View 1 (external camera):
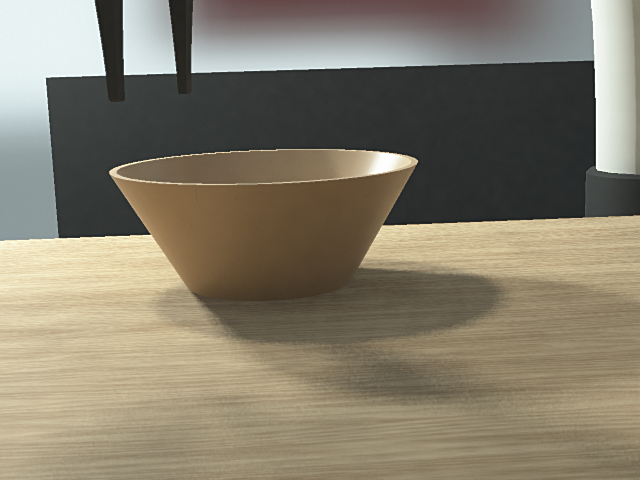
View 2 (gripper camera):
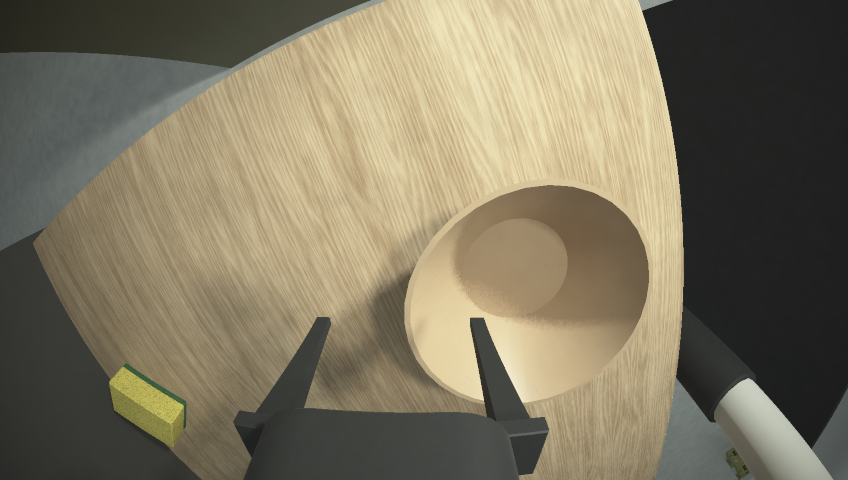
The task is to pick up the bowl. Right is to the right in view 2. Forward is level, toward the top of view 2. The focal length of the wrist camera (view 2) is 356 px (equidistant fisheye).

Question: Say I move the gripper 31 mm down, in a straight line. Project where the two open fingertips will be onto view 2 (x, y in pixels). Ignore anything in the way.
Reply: (343, 288) and (462, 287)

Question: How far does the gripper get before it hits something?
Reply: All the way

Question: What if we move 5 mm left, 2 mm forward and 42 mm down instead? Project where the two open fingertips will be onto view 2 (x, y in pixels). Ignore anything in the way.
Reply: (337, 275) and (450, 274)

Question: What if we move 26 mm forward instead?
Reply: (323, 269) and (473, 268)

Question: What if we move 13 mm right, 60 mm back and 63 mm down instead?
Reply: (380, 343) and (472, 342)

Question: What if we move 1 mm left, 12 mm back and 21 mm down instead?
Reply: (340, 317) and (462, 317)

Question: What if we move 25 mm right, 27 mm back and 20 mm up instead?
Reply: (384, 396) and (525, 391)

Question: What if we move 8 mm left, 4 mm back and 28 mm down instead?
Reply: (329, 297) and (448, 297)

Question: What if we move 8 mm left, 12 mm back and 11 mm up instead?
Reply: (312, 354) and (453, 357)
